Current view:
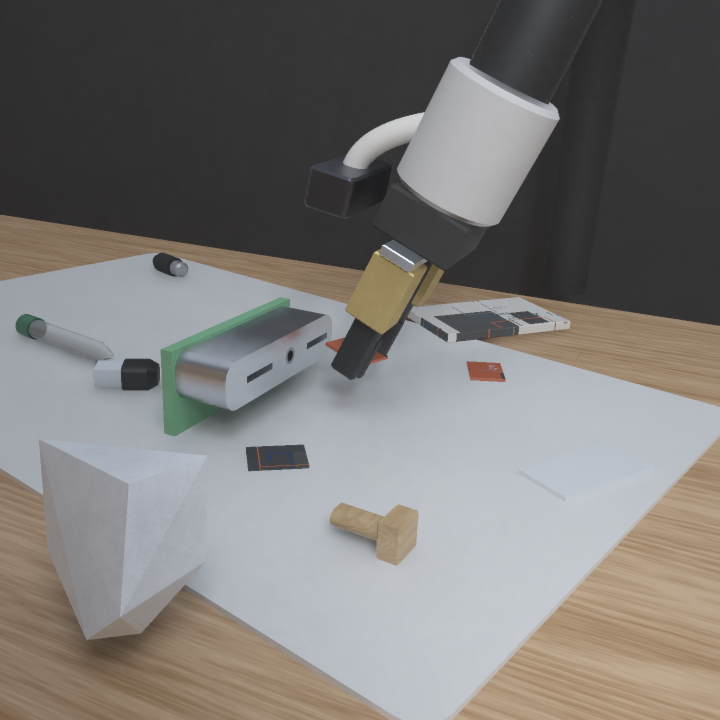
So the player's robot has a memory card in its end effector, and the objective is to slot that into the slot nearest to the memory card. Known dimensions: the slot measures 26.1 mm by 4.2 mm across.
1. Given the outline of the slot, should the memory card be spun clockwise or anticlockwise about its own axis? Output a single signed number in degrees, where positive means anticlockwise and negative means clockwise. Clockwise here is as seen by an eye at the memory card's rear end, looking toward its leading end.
0
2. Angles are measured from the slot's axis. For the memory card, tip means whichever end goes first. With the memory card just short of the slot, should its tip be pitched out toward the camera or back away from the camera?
Out toward the camera
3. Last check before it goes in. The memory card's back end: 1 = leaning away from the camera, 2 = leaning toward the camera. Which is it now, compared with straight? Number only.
2
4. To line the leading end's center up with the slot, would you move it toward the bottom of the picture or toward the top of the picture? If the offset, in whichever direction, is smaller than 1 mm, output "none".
down
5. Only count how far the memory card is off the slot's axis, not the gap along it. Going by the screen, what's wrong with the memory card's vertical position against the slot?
It's high
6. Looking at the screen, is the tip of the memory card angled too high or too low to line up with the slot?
Too high
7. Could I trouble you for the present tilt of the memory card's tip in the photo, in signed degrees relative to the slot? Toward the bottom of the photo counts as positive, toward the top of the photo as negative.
-15°
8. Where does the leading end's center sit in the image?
[339, 340]
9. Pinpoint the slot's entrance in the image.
[317, 340]
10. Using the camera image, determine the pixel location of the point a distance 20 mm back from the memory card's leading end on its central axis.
[361, 353]
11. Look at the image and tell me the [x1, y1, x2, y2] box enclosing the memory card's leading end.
[324, 335, 352, 345]
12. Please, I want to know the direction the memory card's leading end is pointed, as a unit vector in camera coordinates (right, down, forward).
[-0.69, -0.42, 0.58]
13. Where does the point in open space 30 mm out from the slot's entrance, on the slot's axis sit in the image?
[359, 349]
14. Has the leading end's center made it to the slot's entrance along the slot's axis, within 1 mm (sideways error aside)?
no
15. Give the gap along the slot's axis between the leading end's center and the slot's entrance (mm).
14
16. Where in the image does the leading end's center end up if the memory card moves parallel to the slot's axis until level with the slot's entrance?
[319, 336]
